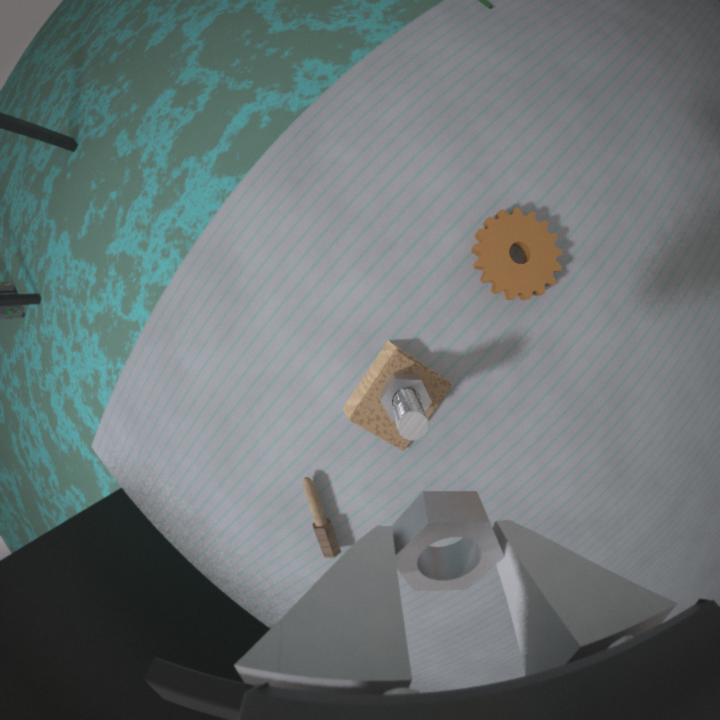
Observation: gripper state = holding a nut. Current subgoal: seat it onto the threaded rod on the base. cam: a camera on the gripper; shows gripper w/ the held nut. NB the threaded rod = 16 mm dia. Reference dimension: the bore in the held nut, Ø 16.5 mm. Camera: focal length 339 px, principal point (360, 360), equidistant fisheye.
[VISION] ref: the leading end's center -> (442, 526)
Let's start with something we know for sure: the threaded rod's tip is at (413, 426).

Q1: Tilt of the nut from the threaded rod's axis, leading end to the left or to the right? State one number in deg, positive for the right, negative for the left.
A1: 2
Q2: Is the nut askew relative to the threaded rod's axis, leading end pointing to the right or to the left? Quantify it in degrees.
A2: 2° right
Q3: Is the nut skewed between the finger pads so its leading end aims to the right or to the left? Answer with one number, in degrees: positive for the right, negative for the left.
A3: 2
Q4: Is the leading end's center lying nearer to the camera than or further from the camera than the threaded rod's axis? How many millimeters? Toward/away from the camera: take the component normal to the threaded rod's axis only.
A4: 2 mm nearer
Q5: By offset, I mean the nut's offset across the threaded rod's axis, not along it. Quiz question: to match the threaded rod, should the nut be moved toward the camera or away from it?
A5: Away from it
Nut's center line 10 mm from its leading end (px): (447, 550)
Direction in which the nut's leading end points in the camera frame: [0.06, -0.22, 0.97]
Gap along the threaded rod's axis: 73 mm
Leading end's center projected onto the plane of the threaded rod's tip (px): (413, 423)
